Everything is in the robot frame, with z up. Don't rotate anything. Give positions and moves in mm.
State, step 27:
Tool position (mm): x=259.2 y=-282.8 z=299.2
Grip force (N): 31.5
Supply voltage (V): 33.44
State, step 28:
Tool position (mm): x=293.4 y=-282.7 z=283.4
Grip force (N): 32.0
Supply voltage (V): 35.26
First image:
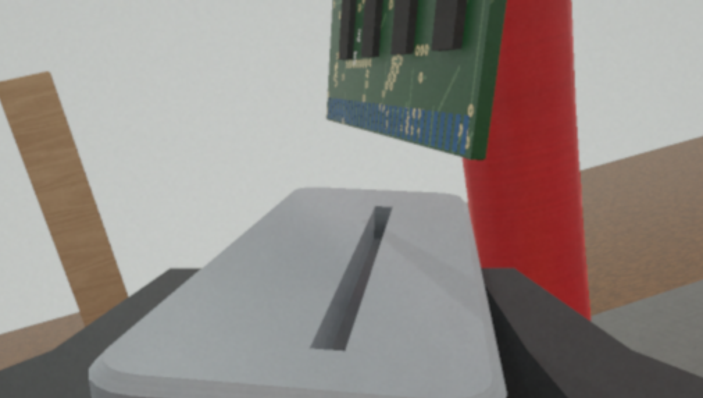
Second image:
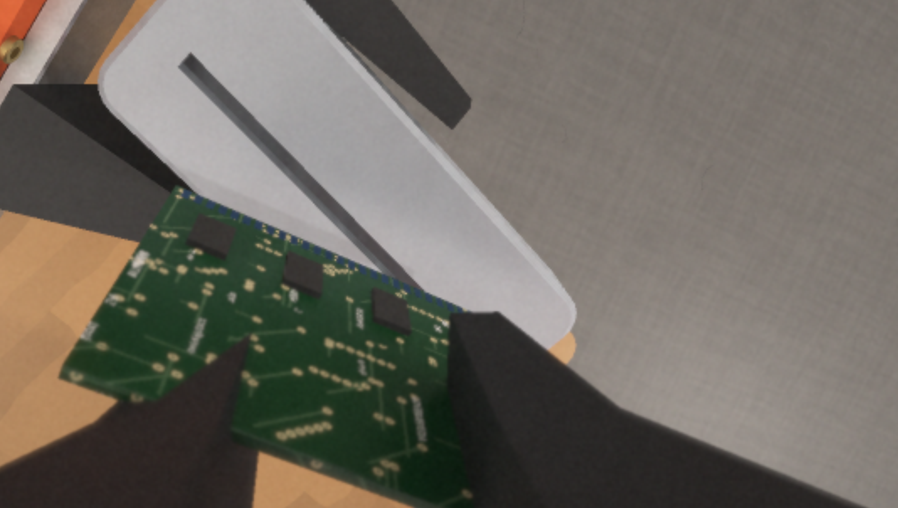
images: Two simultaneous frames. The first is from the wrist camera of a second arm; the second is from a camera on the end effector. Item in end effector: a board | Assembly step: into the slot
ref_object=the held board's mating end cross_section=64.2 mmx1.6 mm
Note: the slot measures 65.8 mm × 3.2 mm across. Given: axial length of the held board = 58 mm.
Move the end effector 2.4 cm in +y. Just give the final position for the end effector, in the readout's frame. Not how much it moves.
x=293.4 y=-258.7 z=283.4
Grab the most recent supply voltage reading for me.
35.26 V
